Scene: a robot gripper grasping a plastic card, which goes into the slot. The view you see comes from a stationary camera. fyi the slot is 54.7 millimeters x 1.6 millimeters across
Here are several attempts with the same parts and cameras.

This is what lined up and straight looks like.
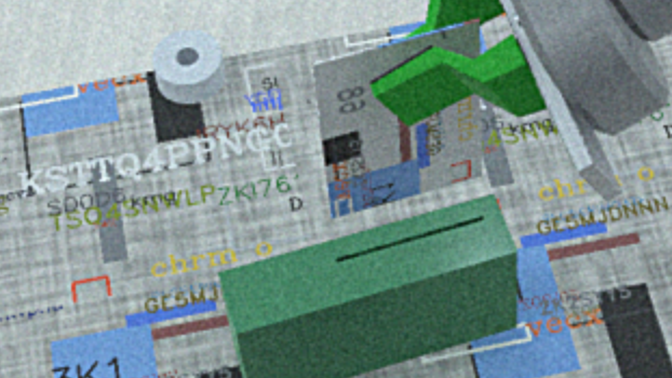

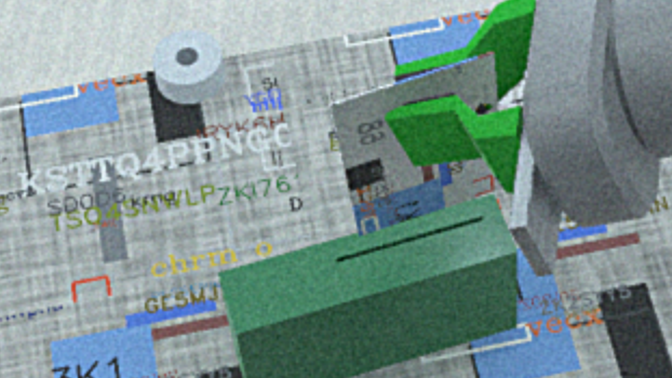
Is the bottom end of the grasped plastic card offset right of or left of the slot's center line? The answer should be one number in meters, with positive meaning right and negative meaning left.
0.0083
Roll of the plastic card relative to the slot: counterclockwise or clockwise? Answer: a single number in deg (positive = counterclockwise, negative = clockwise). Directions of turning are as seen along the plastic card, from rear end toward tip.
0
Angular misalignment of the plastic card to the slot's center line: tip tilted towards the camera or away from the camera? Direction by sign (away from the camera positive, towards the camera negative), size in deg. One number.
4
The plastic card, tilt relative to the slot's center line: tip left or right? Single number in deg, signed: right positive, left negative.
3
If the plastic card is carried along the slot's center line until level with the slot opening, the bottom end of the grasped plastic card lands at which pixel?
[433, 231]

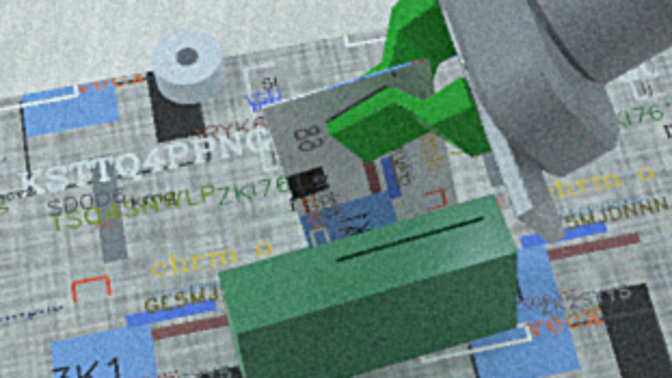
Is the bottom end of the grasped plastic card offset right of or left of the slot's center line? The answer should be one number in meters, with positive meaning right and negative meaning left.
-0.0088
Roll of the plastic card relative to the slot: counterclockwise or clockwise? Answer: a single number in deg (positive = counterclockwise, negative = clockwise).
-2
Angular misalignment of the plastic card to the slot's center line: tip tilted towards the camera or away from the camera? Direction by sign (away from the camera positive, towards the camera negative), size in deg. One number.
1
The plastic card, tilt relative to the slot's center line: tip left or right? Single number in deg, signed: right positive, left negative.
5
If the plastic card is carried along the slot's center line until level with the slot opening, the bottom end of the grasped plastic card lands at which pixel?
[385, 245]
